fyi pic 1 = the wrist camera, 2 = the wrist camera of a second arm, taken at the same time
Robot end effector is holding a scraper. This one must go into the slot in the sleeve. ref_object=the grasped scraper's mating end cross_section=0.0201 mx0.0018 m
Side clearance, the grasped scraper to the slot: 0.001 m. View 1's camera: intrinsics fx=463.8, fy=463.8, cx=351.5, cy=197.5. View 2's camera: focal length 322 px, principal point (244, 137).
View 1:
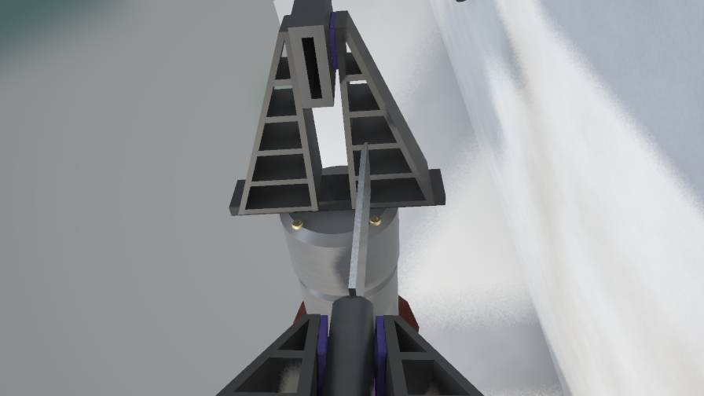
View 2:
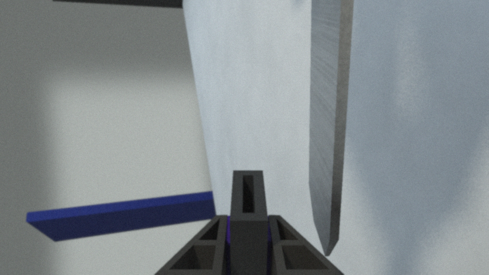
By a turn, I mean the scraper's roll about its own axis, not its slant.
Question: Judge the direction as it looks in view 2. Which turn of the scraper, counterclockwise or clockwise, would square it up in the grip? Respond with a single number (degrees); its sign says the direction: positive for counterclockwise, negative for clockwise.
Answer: -6.3
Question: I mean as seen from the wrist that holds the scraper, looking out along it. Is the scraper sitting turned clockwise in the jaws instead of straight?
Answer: No
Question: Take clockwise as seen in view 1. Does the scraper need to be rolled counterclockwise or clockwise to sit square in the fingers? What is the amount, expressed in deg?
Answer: 6.3 deg clockwise
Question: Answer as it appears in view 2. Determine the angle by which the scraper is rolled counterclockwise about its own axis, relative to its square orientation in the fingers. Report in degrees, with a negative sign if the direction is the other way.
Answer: +6.3
